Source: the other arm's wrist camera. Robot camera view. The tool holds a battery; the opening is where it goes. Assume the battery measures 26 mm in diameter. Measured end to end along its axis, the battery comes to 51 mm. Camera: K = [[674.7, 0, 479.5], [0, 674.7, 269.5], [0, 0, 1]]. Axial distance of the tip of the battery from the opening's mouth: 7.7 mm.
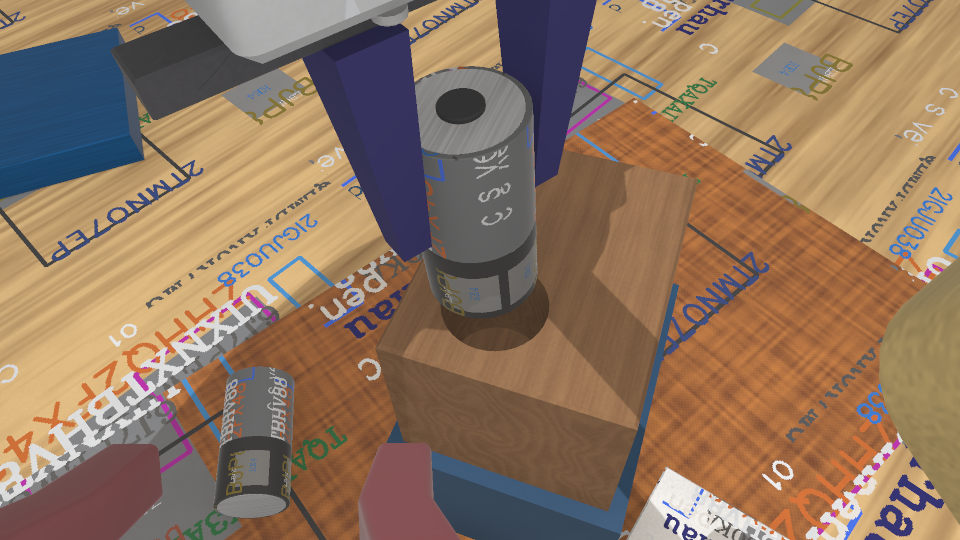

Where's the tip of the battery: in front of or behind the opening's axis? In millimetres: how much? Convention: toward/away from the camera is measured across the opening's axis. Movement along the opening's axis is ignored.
behind, 3.5 mm

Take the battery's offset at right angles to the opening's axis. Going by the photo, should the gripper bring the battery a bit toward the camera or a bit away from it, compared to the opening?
A bit toward the camera, 3.5 mm.
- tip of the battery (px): (483, 274)
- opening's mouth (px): (494, 304)
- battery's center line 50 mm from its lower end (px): (461, 108)
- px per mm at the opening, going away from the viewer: 3.4
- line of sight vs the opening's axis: 34 degrees
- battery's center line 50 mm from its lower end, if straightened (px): (474, 107)
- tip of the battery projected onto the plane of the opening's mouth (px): (484, 292)
